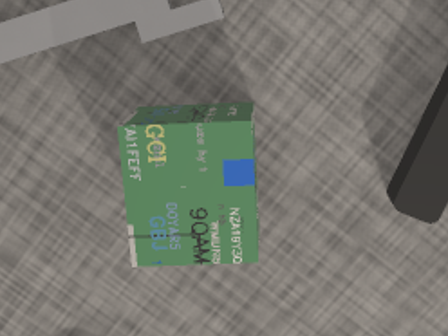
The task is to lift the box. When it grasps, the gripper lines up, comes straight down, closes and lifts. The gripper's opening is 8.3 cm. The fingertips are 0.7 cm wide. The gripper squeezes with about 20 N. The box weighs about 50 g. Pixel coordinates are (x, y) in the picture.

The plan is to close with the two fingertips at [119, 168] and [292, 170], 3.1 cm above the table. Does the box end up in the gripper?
Yes.
